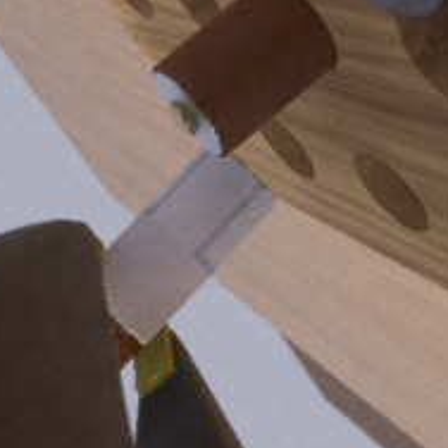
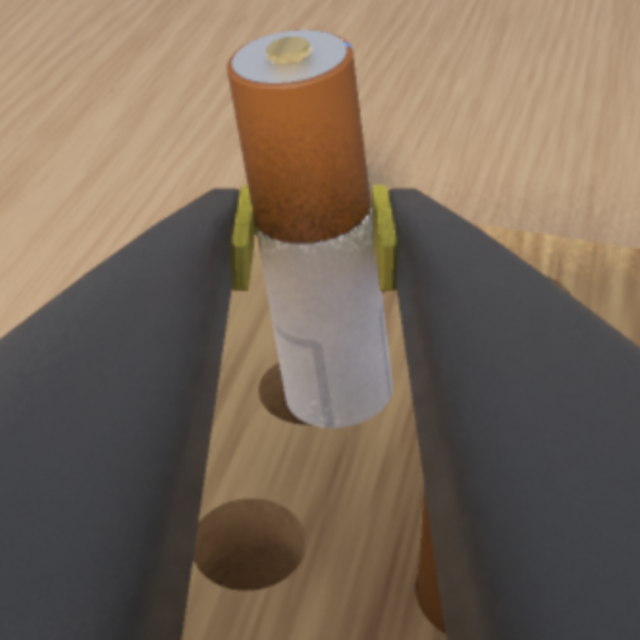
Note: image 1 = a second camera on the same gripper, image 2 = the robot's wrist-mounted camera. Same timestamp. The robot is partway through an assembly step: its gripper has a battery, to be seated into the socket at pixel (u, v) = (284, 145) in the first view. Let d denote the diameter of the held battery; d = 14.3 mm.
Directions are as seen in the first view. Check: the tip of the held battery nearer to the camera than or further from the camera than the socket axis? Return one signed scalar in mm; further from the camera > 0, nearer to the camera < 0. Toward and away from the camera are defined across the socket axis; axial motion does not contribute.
-13.3

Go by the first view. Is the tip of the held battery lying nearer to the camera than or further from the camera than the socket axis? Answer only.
Nearer

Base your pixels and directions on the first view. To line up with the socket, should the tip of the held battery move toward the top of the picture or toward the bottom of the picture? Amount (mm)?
0.8 mm down

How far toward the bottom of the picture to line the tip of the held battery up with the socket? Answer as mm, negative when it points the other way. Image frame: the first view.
0.8

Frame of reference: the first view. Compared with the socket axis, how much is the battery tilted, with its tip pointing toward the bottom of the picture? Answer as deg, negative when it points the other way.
-6

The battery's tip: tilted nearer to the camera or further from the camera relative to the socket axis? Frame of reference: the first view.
Nearer

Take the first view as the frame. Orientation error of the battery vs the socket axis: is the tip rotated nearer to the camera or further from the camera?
Nearer
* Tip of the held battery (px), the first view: [243, 173]
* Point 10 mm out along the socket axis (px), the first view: [239, 183]
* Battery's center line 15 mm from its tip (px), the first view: [175, 245]
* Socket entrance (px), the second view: [308, 389]
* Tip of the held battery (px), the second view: [339, 391]
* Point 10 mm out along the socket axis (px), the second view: [308, 337]
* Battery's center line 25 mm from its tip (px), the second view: [316, 238]
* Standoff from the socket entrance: 11.4 mm
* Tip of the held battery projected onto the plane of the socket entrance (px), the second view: [338, 453]
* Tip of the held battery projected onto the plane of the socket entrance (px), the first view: [299, 125]

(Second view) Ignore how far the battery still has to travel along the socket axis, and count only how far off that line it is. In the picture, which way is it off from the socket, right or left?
right

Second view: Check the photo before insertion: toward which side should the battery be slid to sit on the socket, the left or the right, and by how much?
The left, 4.4 mm
